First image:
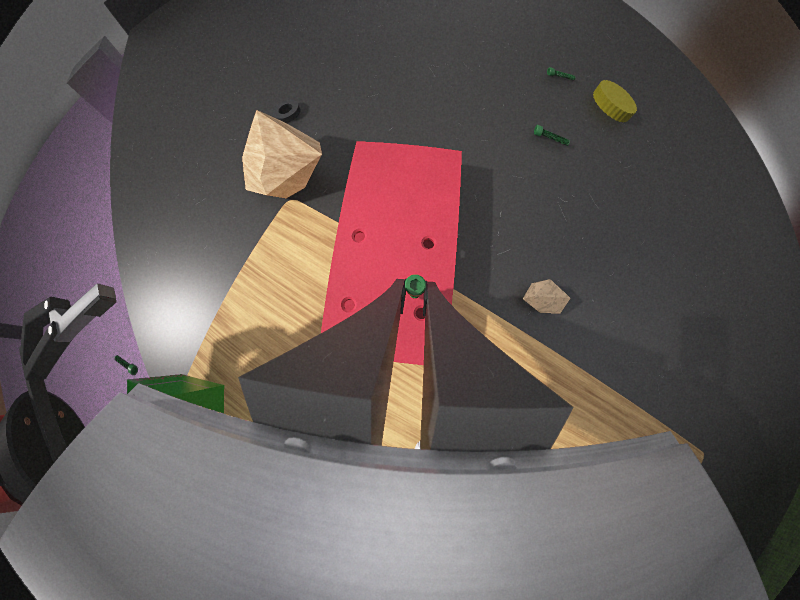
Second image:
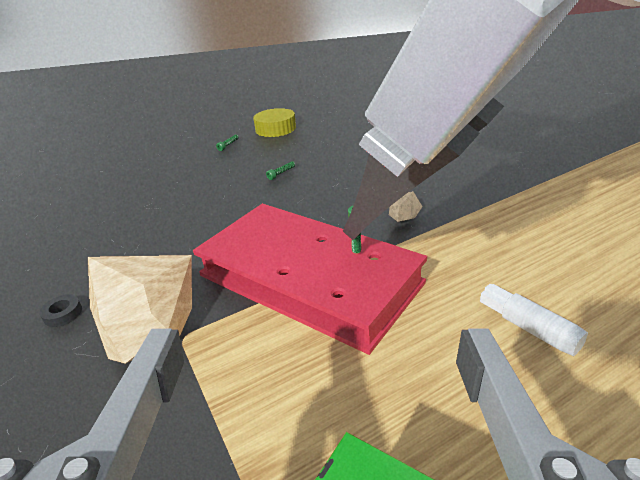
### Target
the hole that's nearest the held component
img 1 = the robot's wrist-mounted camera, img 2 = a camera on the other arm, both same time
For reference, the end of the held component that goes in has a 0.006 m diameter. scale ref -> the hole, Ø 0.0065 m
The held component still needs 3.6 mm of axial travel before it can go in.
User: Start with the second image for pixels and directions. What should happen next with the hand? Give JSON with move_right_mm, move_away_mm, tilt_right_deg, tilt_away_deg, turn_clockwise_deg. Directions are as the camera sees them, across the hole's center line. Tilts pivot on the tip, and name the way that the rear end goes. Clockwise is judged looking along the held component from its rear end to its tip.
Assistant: {"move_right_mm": 10.9, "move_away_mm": -1.0, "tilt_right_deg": -1, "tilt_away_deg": 3, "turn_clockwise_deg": 0}
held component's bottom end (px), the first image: (414, 293)
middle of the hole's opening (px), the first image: (421, 313)
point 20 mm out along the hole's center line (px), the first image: (424, 309)
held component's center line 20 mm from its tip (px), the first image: (415, 288)
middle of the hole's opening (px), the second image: (374, 255)
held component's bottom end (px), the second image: (356, 250)
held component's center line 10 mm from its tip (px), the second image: (356, 237)
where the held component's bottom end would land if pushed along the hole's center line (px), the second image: (356, 255)
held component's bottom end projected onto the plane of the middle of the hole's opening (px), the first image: (414, 294)
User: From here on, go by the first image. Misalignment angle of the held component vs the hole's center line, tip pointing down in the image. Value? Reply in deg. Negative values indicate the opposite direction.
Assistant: -2
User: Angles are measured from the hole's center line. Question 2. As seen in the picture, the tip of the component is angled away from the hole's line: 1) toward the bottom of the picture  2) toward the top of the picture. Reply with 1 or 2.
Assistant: 2
